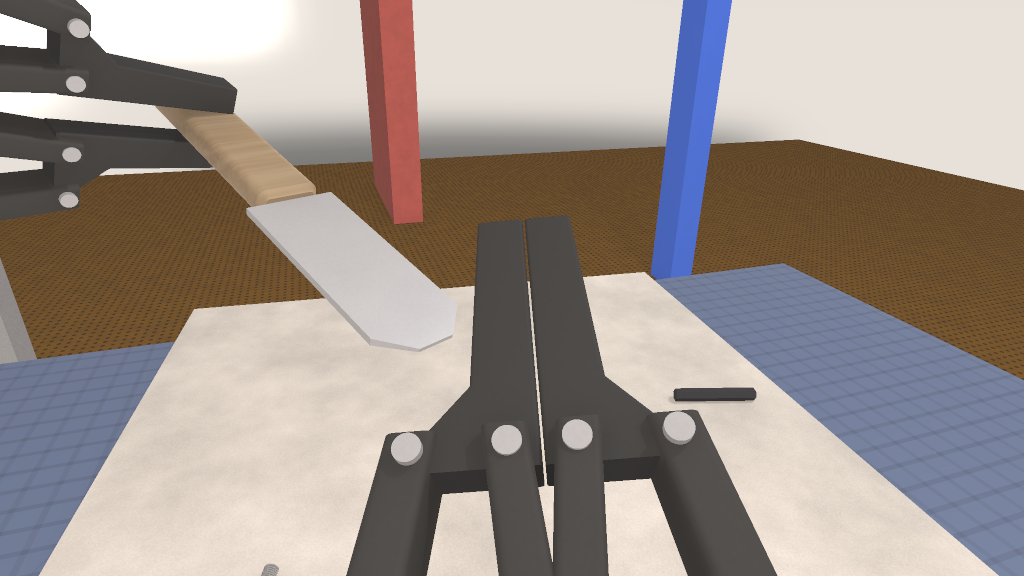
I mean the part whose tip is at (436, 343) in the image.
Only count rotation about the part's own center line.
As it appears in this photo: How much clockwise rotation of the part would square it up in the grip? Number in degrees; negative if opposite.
12
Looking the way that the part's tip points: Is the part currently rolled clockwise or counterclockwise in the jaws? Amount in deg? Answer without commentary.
clockwise, 12 degrees
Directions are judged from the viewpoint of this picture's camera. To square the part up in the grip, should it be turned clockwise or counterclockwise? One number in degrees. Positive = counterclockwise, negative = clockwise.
-12
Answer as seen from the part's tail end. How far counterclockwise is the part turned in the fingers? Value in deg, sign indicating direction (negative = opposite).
-12
